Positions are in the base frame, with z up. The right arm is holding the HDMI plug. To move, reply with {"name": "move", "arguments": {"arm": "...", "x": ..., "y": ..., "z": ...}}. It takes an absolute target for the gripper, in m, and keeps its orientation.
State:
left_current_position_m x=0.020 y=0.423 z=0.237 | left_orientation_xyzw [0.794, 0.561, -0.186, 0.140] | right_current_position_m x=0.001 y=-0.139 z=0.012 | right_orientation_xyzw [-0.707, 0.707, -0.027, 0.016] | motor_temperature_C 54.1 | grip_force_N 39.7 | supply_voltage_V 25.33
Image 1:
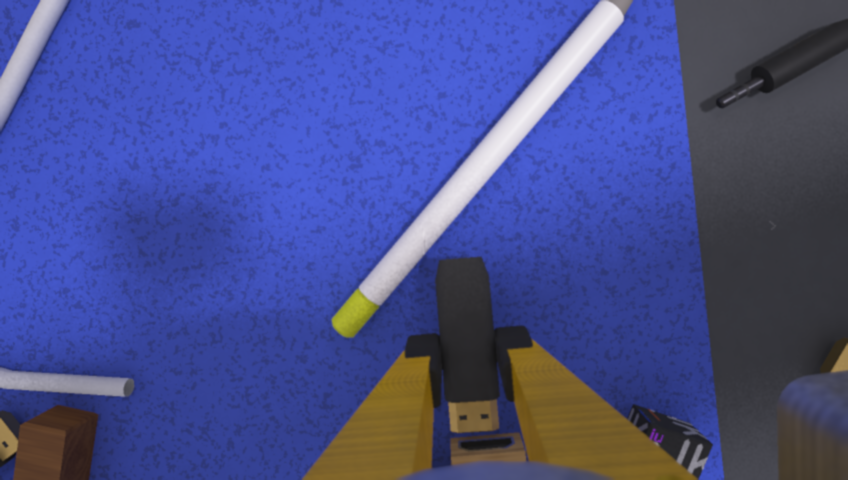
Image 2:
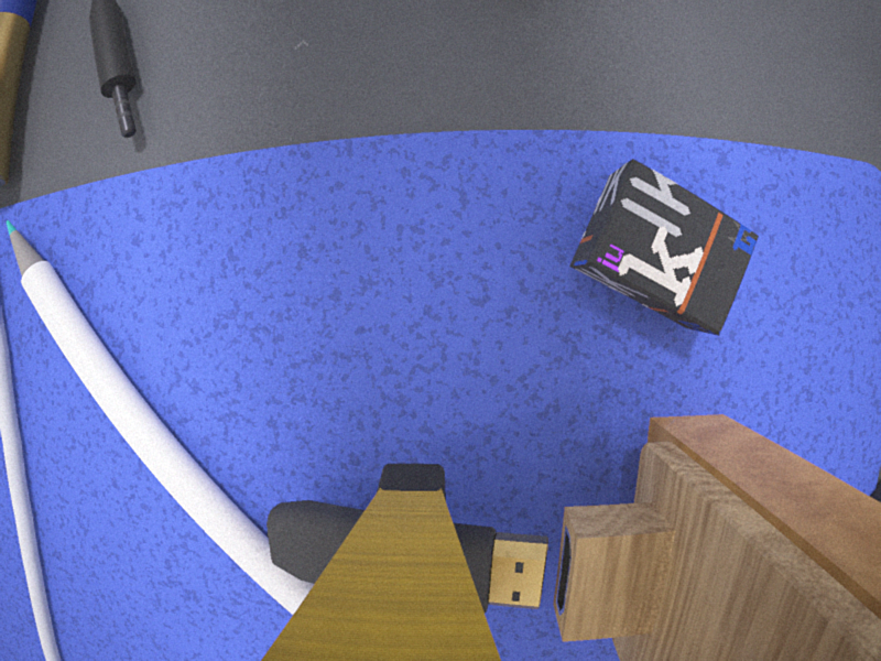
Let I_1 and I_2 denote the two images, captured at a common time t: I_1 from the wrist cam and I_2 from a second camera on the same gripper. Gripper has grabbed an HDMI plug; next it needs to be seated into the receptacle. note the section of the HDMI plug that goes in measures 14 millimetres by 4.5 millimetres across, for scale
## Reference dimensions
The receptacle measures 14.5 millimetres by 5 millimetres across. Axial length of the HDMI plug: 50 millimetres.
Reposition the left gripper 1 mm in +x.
{"name": "move", "arguments": {"arm": "left", "x": 0.021, "y": 0.423, "z": 0.237}}
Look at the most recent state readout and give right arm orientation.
[-0.707, 0.707, -0.027, 0.016]
